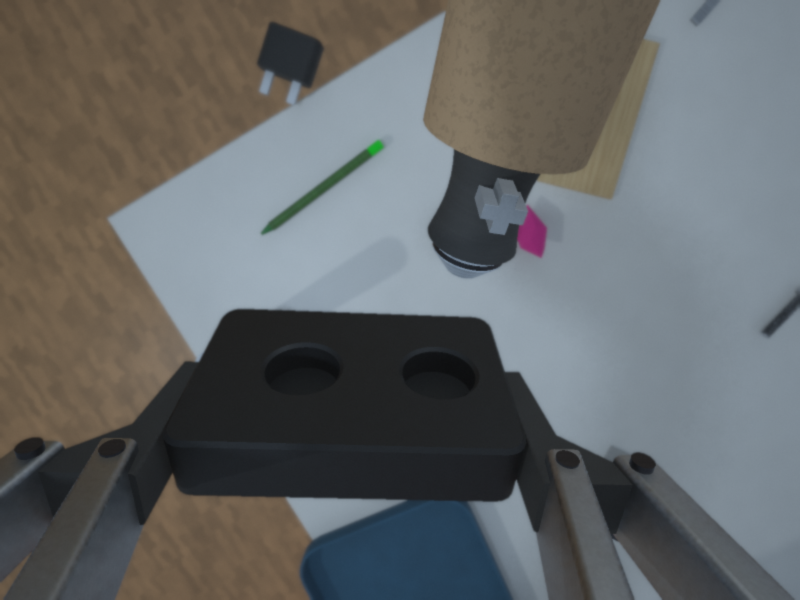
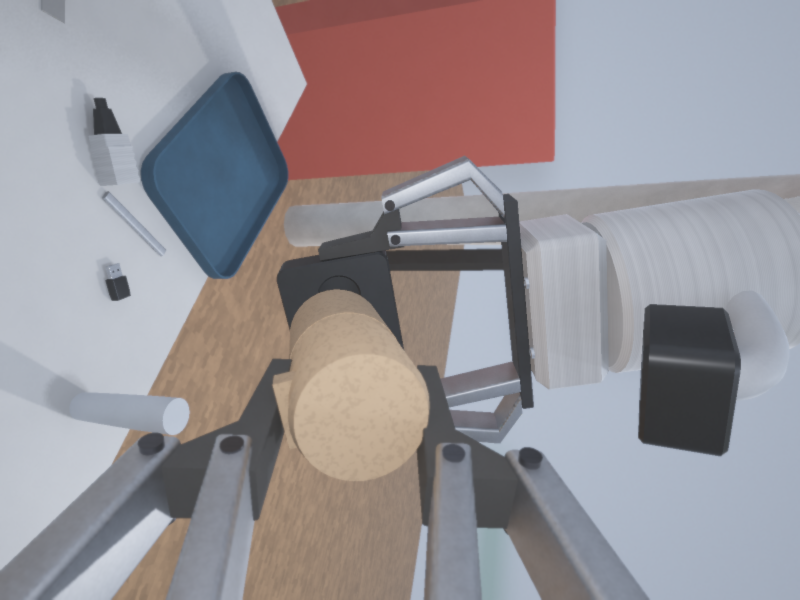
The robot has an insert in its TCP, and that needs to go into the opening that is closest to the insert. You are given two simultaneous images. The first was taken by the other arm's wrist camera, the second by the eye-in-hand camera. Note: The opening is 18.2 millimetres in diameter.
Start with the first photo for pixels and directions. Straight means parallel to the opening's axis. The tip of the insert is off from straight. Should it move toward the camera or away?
toward
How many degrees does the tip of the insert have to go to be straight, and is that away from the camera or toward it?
6°, toward the camera
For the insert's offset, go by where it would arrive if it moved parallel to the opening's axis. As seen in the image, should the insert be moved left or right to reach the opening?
Left
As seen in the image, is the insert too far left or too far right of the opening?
Too far right
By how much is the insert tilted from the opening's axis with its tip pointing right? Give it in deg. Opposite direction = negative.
-8
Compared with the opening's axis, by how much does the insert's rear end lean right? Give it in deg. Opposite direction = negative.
8
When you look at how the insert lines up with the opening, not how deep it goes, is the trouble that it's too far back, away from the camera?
Yes
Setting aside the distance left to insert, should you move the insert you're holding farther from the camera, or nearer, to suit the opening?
Nearer
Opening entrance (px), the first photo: (439, 371)
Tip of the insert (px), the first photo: (462, 267)
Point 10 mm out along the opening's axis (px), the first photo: (443, 338)
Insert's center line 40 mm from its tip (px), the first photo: (522, 81)
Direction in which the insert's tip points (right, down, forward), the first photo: [-0.18, 0.77, 0.62]
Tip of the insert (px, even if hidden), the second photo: (330, 314)
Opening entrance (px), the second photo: (339, 296)
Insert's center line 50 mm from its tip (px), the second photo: (341, 351)
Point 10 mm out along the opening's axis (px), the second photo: (338, 303)
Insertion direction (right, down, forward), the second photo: [-0.09, -0.33, 0.94]
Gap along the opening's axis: 27.8 mm
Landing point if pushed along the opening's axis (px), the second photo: (332, 291)
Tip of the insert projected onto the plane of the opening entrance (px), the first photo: (448, 365)
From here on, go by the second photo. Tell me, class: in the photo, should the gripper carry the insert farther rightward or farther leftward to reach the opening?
It should carry it farther rightward.
